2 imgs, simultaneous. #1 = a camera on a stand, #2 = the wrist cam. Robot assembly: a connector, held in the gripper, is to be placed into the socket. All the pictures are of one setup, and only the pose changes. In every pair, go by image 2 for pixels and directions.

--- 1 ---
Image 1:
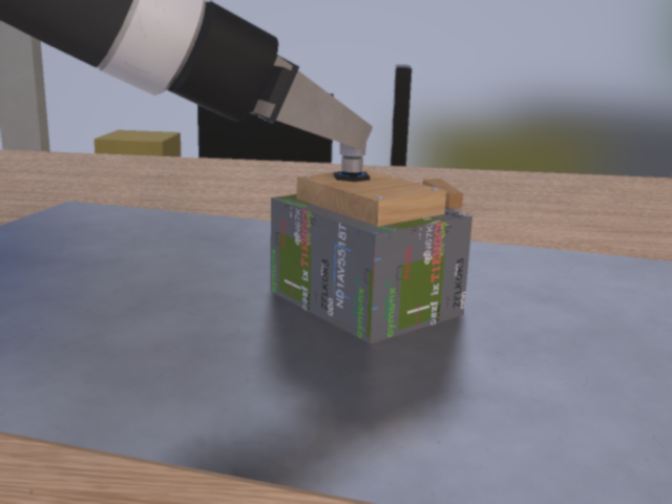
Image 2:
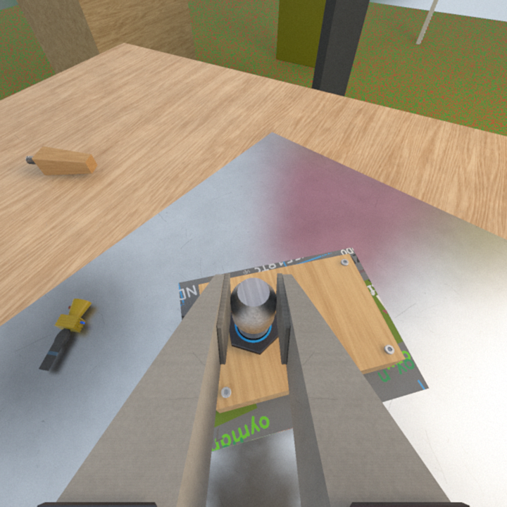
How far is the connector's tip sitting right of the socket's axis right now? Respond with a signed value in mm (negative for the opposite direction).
0.1

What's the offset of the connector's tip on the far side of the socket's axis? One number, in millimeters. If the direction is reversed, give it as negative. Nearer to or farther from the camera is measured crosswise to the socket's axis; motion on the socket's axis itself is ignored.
0.0

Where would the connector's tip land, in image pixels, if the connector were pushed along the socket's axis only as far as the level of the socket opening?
(253, 323)

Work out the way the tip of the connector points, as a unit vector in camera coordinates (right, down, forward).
[0.00, 0.57, 0.82]

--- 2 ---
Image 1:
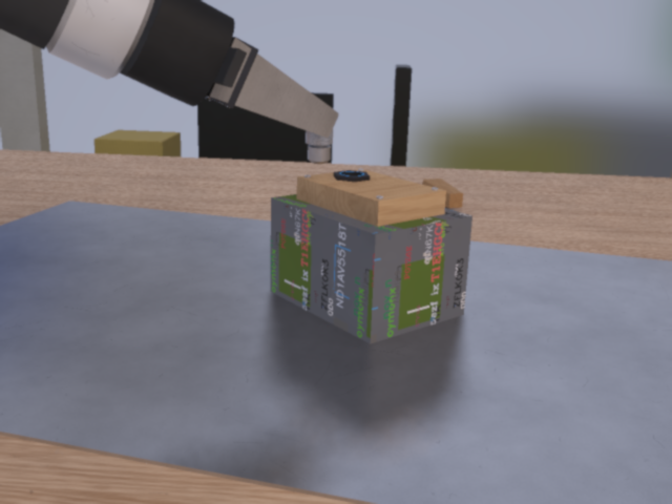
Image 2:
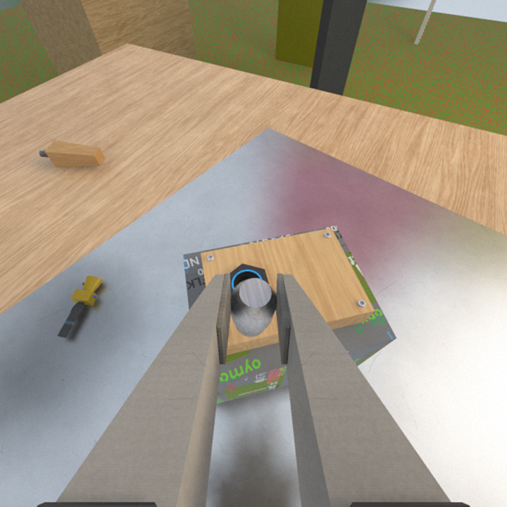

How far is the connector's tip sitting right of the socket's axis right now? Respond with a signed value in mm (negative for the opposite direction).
0.9

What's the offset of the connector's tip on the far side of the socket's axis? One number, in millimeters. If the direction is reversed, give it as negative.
-27.2

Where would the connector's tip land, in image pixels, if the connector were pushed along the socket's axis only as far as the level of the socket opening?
(250, 329)

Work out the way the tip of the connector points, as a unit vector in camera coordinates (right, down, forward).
[-0.06, 0.54, 0.84]

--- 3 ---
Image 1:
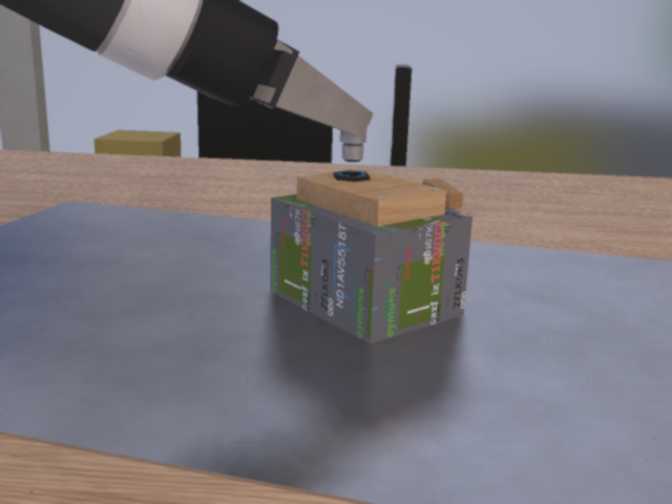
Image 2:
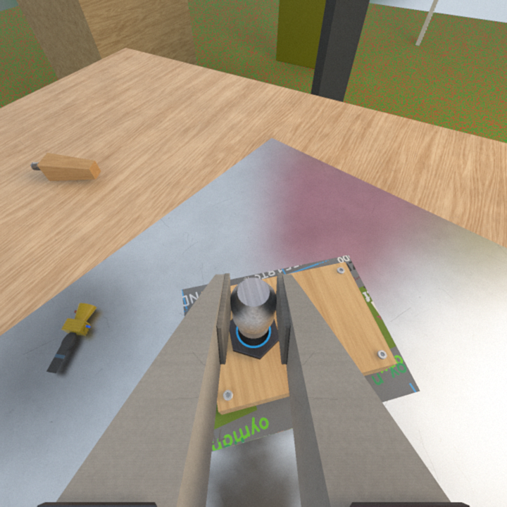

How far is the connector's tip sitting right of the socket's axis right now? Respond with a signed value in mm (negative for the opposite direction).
0.0

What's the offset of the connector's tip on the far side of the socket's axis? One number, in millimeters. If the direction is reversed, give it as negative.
0.0

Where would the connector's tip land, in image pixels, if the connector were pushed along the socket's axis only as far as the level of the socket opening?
(253, 330)

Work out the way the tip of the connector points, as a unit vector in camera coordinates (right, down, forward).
[0.00, 0.57, 0.82]
